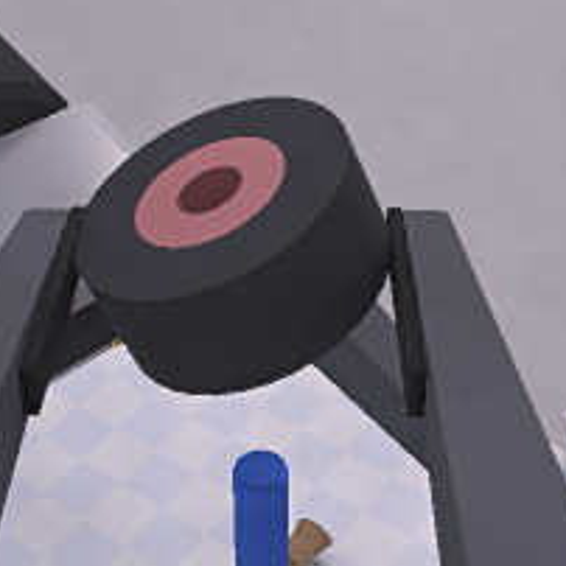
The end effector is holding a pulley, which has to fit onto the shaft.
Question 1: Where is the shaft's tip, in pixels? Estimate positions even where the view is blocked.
x=260, y=467
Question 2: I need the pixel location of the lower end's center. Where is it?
x=260, y=285
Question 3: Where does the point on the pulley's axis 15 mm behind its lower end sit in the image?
x=220, y=210
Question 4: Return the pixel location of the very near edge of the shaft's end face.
x=260, y=486
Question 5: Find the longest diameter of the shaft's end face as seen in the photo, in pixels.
47 px
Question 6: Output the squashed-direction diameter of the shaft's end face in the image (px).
37 px
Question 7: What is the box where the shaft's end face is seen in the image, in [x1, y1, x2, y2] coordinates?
[236, 450, 283, 486]
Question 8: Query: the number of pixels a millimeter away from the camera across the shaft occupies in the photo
5.0
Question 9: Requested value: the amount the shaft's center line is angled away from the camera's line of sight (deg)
43.1 degrees
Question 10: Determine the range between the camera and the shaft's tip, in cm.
19.9 cm
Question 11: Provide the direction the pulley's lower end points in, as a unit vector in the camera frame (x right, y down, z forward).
[0.37, 0.81, 0.46]
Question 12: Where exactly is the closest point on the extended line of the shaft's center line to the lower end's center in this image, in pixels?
x=258, y=306
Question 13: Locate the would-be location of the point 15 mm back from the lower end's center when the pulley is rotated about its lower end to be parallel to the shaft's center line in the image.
x=259, y=201
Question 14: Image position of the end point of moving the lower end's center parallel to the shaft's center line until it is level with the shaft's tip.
x=262, y=445
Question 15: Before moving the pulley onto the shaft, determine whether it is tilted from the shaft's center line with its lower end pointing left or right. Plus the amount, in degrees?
right, 21.7 degrees
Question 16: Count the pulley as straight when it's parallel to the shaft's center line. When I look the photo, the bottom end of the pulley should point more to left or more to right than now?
left
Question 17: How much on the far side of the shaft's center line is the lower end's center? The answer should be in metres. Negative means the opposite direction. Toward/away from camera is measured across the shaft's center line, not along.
0.0046
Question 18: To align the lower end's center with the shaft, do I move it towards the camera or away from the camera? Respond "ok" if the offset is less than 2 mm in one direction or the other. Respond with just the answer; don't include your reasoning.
towards
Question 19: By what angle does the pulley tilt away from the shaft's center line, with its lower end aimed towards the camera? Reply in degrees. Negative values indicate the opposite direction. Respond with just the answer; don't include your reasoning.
-2.0
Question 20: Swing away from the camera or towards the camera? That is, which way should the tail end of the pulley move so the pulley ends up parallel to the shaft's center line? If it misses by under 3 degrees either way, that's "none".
none
